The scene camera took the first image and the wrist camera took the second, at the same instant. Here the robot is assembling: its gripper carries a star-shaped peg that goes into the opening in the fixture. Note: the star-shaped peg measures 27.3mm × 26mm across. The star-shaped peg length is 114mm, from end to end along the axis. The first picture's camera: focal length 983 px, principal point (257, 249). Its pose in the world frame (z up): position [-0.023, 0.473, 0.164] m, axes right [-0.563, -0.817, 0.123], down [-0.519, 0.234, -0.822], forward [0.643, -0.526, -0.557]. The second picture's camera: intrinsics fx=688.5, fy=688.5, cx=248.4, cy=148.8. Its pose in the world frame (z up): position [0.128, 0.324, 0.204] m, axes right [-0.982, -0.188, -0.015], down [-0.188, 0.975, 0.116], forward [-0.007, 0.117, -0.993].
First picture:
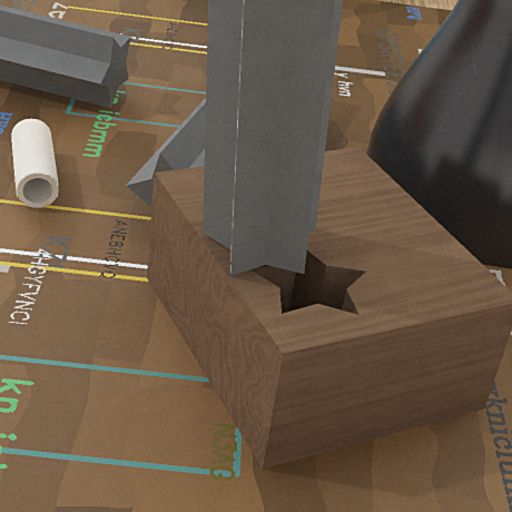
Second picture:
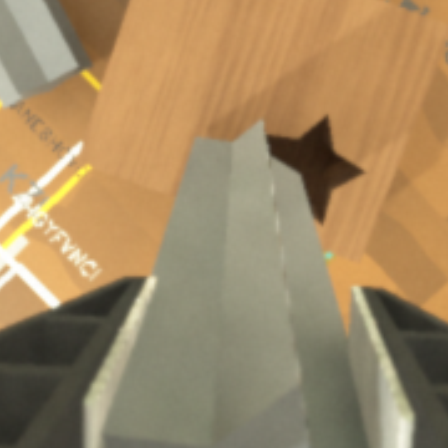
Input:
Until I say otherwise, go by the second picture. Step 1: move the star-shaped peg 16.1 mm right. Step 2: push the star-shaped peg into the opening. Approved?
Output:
Not yet. Swing the star-shaped peg's rear end 7° up in the image, pivoting on its leading end. Then make that move, and guide it straight in.

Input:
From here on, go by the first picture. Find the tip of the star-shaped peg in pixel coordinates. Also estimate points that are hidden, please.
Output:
(261, 242)

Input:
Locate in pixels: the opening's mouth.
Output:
(311, 281)

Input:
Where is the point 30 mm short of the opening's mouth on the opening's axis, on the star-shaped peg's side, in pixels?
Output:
(333, 167)

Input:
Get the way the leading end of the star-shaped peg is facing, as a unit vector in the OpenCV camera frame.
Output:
[-0.06, 0.77, 0.64]

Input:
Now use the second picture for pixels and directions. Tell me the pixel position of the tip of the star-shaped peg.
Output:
(241, 172)

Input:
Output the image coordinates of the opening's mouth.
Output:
(306, 170)

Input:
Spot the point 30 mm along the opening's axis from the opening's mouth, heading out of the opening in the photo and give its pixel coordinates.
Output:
(316, 191)

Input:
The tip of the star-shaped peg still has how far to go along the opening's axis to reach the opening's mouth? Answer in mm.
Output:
1.9 mm

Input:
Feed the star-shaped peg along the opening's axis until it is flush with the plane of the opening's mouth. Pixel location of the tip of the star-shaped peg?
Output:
(242, 171)

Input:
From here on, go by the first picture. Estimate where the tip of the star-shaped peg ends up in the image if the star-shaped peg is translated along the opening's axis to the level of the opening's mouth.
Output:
(260, 249)
